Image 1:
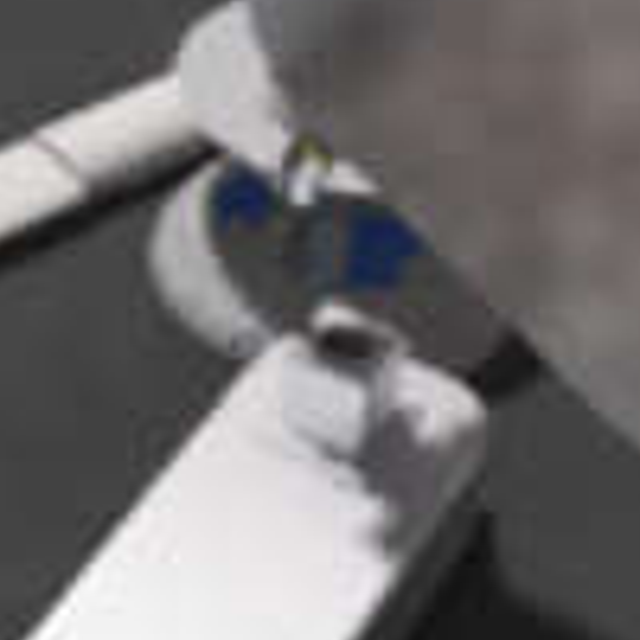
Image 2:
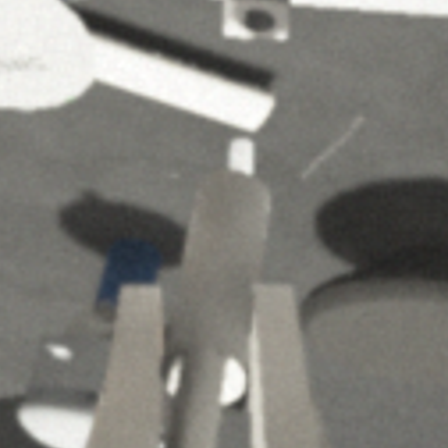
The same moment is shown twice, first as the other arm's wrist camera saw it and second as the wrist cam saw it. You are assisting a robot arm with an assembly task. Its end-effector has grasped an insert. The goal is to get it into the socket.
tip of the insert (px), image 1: [296, 185]
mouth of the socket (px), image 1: [346, 342]
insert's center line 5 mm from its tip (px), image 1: [313, 149]
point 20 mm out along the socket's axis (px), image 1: [364, 188]
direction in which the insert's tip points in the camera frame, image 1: [-0.27, 0.62, 0.74]
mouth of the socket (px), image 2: [256, 20]
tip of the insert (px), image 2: [242, 151]
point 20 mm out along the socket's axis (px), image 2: [244, 147]
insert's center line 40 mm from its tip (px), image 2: [197, 403]
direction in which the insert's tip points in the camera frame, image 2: [0.15, -0.59, 0.79]
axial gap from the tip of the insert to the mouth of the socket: 17 mm
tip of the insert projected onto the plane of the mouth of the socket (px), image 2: [251, 49]
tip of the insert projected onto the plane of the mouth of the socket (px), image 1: [285, 312]
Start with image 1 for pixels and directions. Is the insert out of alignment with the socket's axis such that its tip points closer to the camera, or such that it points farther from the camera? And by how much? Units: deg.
farther, 3°
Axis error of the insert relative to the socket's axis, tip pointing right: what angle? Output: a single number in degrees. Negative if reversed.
-15
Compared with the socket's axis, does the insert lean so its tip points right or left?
left
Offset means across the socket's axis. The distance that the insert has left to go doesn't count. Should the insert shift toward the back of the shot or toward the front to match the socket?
Toward the front
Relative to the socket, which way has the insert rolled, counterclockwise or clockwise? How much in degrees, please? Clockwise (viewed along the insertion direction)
Can't tell exactly from this view: somewhere between 18° clockwise and 13° counterclockwise. A closer look or another angle would help.
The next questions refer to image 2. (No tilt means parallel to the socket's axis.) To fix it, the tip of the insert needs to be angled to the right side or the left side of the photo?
It needs to be angled to the left side.
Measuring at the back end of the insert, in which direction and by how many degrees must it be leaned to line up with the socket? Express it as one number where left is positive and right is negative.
-3°
